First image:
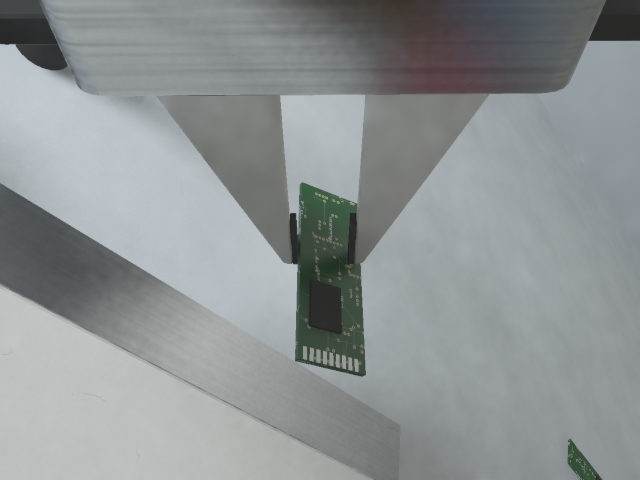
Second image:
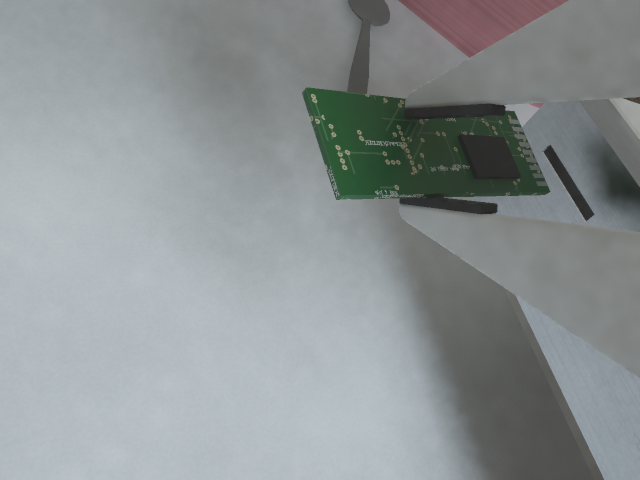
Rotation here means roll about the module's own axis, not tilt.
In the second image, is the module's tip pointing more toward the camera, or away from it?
away
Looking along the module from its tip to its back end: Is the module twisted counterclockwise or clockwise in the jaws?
clockwise
